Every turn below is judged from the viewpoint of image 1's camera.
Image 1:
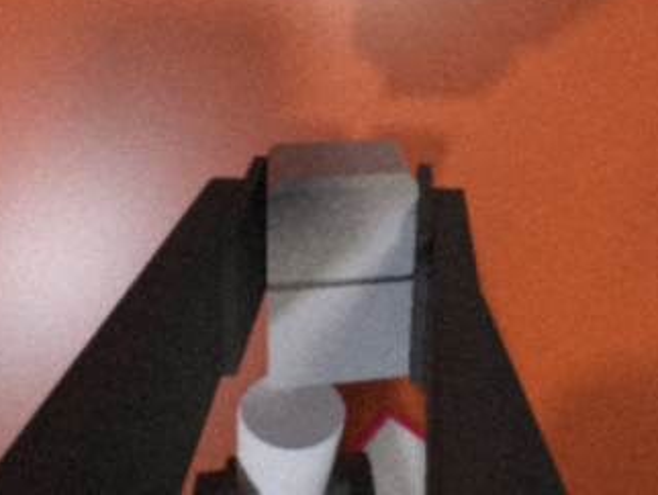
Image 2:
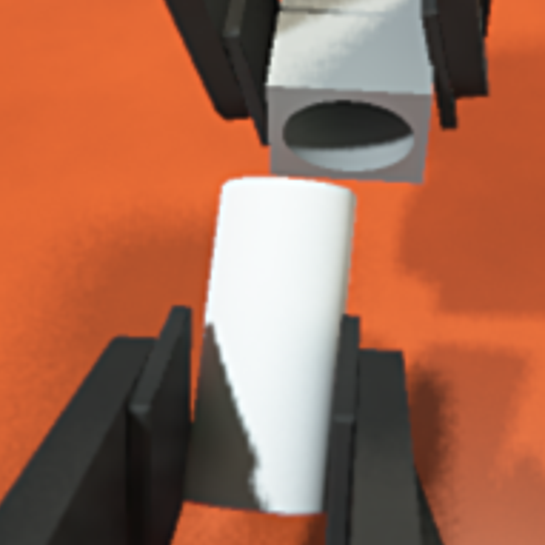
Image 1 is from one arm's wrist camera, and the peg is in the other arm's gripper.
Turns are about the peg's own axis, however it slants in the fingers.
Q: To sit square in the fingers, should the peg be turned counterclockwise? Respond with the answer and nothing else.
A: Yes
